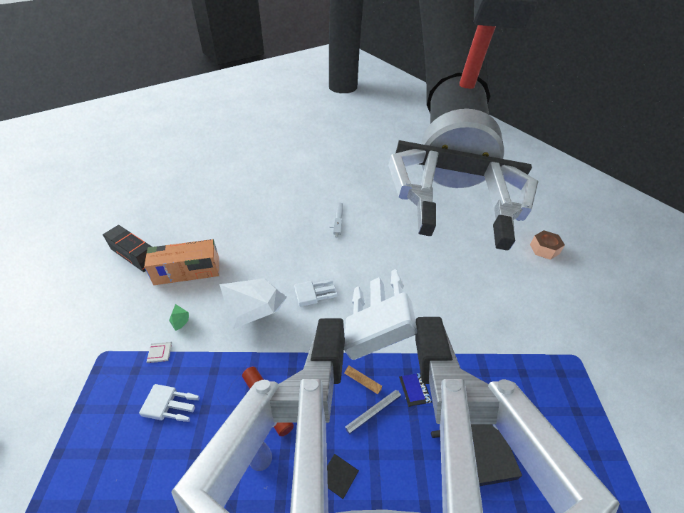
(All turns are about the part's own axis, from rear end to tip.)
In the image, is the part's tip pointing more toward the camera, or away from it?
away
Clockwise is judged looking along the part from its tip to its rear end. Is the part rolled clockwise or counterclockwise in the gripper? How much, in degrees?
clockwise, 26°
